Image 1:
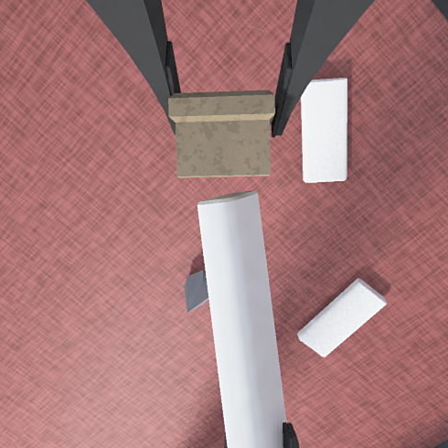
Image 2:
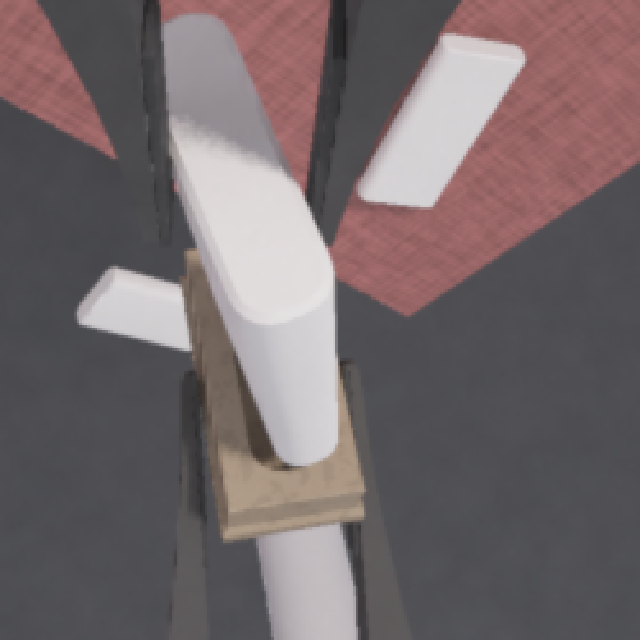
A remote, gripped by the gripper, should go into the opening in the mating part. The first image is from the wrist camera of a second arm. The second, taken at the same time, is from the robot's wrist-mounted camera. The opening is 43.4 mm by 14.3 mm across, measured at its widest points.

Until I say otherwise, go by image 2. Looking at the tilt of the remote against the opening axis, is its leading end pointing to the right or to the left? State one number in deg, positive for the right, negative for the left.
+5

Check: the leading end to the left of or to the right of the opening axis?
right

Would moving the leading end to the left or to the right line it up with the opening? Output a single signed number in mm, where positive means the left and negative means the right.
+0.8

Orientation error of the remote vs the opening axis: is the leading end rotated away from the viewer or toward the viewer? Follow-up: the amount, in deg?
away, 5°

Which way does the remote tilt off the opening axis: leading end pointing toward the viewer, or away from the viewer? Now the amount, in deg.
away, 5°

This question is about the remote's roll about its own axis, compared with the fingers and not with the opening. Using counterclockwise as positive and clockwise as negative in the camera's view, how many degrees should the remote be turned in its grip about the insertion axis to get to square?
-23°

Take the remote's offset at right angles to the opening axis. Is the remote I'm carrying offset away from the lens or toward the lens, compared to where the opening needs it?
It's offset toward the lens.

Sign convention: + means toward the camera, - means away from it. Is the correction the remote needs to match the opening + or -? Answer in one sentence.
The correction is -.

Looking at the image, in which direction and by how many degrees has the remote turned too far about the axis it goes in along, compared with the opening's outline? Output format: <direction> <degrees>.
counterclockwise 11

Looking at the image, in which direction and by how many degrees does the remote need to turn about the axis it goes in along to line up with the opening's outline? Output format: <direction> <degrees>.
clockwise 11

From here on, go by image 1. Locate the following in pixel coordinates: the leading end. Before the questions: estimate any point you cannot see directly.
(230, 195)

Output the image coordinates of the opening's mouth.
(230, 171)

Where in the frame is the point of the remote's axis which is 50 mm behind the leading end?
(248, 340)

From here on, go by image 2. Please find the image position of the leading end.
(275, 363)

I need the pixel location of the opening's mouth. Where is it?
(271, 365)

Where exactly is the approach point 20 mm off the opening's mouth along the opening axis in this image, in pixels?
(274, 330)

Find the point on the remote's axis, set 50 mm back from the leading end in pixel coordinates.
(257, 282)

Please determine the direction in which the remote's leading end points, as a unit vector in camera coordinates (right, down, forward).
[0.11, 0.30, 0.95]

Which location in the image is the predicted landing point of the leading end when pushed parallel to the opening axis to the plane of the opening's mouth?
(273, 376)

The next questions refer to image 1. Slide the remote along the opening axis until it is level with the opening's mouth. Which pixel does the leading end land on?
(229, 172)
